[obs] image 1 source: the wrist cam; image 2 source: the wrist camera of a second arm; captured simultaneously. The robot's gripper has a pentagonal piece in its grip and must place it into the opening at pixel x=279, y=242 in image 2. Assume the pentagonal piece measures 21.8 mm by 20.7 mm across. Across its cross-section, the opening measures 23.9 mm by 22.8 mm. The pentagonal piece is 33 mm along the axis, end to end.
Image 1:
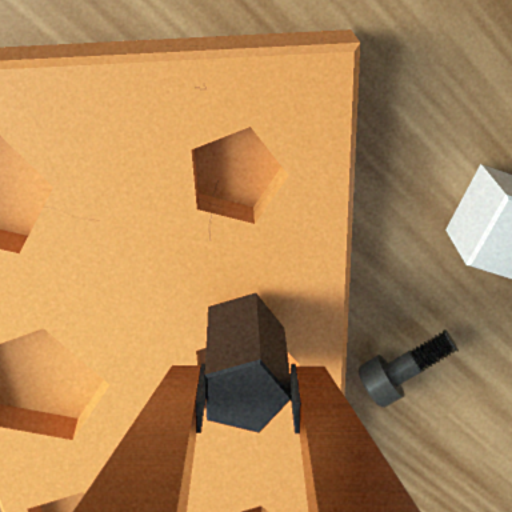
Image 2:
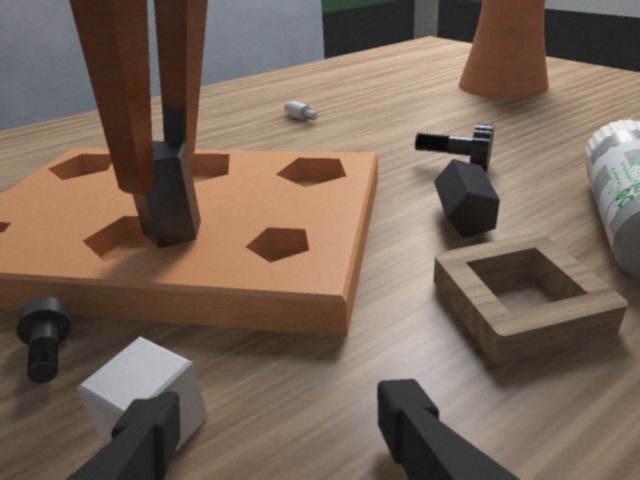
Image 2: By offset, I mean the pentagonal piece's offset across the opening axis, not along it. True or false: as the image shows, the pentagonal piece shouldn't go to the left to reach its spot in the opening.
True
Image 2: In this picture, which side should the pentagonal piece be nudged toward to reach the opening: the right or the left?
It should be nudged toward the right.
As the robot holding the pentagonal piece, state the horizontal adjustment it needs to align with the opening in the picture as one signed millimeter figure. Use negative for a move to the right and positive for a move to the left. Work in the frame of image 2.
-36.7 mm
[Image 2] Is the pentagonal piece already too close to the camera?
No
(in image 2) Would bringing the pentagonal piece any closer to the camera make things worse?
No
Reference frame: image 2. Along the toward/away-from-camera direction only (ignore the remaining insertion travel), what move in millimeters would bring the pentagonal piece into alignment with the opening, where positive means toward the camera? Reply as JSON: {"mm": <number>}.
{"mm": 18.2}
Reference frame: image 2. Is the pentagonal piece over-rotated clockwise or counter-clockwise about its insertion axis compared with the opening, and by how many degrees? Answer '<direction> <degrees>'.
clockwise 3.1
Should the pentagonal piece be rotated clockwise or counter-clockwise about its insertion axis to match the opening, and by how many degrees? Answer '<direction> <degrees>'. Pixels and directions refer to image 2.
counter-clockwise 3.1
